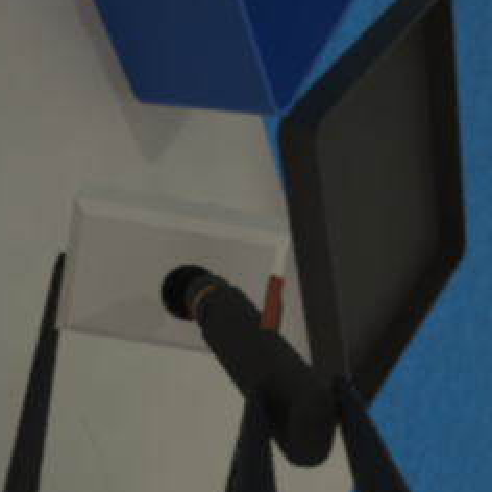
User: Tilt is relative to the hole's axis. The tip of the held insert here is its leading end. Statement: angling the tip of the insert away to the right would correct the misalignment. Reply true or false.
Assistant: true
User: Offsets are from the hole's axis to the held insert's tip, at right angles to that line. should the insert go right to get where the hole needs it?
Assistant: no
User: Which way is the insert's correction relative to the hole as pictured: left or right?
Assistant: Left
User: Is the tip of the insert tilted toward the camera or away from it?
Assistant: away
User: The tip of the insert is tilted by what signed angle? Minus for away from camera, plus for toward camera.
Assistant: -2°
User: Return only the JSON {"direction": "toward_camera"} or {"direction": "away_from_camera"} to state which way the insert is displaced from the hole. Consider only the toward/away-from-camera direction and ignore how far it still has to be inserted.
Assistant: {"direction": "toward_camera"}
